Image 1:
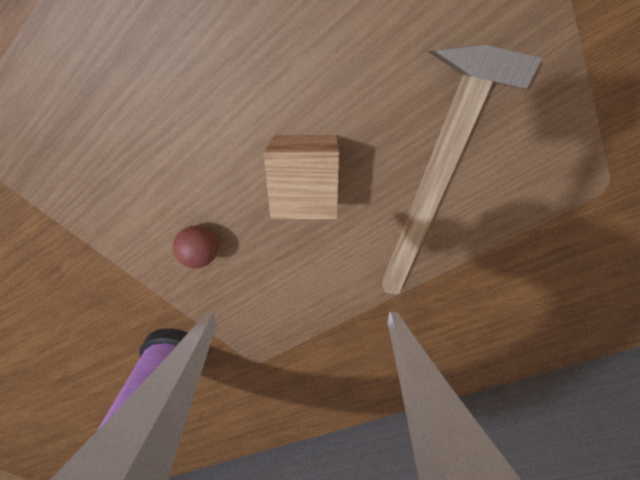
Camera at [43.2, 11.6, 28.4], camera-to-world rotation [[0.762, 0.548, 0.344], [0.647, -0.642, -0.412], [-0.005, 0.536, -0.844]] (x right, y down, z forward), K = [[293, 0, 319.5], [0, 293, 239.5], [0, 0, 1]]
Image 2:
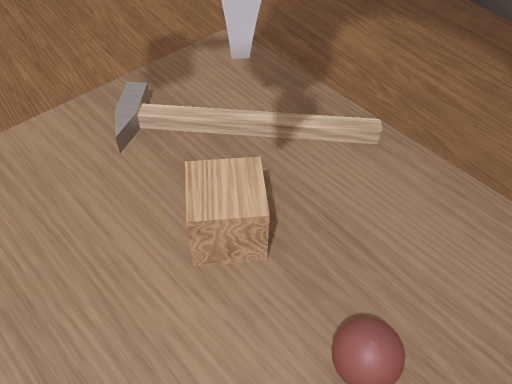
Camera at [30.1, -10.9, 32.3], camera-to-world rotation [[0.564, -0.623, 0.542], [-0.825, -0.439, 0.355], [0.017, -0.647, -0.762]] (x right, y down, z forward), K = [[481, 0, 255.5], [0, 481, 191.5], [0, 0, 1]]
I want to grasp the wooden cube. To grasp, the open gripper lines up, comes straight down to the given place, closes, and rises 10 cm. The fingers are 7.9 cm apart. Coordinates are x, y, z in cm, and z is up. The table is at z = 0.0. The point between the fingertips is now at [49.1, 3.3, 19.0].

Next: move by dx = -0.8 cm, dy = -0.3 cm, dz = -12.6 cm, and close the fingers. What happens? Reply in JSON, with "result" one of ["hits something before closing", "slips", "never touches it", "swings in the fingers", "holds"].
{"result": "never touches it"}

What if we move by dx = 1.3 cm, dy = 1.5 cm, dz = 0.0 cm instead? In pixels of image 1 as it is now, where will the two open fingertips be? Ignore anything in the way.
[256, 313] and [432, 312]

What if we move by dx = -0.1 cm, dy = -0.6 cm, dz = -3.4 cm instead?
[226, 276] and [367, 275]
